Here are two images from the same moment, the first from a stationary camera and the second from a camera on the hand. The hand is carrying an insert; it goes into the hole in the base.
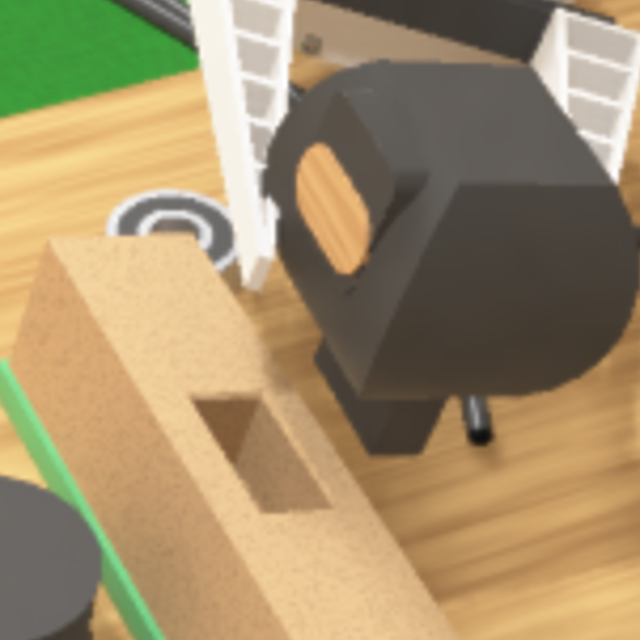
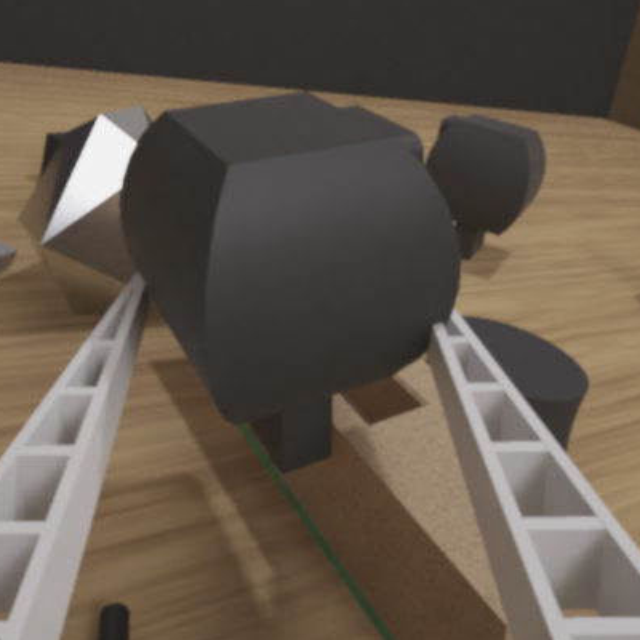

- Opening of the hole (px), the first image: (263, 450)
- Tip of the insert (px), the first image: (365, 408)
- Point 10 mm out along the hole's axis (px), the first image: (277, 412)
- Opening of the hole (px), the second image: (357, 372)
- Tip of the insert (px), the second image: (277, 425)
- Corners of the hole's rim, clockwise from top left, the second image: (297, 345), (347, 330), (424, 403), (368, 422)
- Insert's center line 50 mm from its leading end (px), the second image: (274, 224)
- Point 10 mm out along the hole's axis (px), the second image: (359, 338)
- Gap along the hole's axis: 1 mm
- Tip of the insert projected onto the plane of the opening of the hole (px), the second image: (277, 427)
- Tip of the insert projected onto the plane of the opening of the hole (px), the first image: (364, 411)

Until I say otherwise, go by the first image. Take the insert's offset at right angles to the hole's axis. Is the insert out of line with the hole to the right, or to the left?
right

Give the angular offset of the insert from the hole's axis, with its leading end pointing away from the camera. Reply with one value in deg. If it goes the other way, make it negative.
0

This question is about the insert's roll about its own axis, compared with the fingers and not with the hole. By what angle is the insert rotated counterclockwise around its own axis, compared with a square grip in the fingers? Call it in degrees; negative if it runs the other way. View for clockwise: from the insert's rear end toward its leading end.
25

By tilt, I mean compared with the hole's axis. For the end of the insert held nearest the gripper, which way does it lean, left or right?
right

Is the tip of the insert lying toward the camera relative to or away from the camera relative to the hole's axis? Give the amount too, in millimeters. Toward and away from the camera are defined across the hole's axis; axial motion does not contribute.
Away, 25 mm

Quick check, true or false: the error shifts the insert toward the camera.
False

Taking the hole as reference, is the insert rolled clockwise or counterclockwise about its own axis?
Clockwise

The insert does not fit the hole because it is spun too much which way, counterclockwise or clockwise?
clockwise
